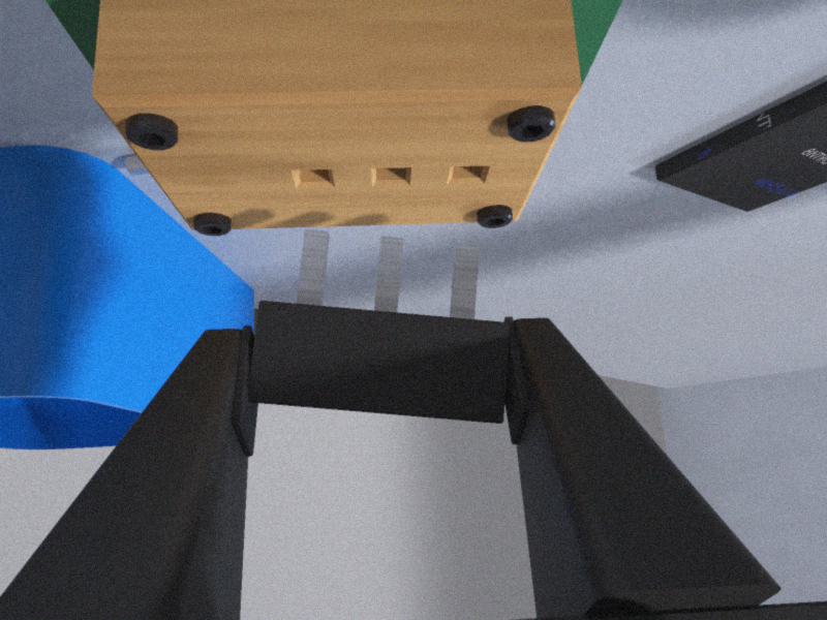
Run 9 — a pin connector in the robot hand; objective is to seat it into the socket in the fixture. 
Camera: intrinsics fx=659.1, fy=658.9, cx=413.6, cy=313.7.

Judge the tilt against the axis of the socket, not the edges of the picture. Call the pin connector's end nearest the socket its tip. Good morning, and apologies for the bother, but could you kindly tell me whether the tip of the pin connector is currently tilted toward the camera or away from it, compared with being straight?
Toward
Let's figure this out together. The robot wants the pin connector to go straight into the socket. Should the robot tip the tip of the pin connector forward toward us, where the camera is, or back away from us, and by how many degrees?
Back away from us, 6 degrees.
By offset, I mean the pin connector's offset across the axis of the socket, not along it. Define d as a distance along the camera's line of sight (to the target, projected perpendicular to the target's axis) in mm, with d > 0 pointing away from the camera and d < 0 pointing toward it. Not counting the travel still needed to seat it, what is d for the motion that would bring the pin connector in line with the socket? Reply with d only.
-5.2
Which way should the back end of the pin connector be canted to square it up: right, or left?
It should be canted right.
